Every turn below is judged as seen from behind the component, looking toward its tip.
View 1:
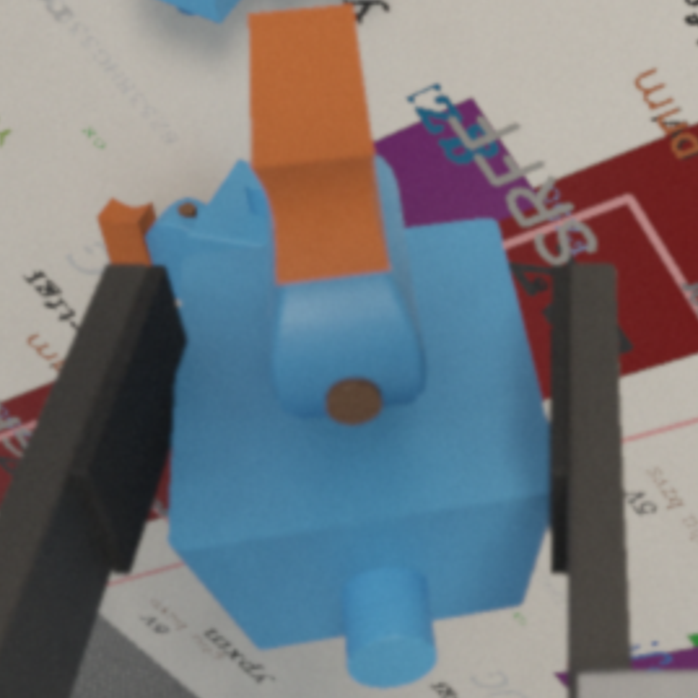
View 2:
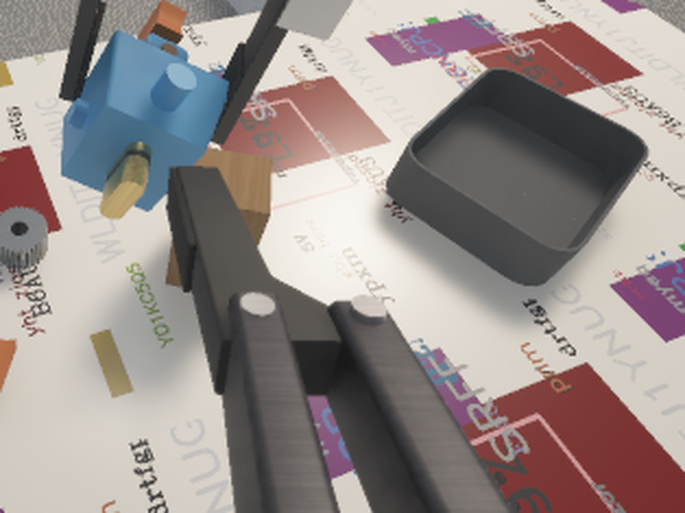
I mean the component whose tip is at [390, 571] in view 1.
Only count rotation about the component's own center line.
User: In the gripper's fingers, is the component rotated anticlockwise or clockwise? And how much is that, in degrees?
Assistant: 11 deg anticlockwise

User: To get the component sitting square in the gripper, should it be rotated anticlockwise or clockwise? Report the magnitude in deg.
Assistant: 11 deg clockwise
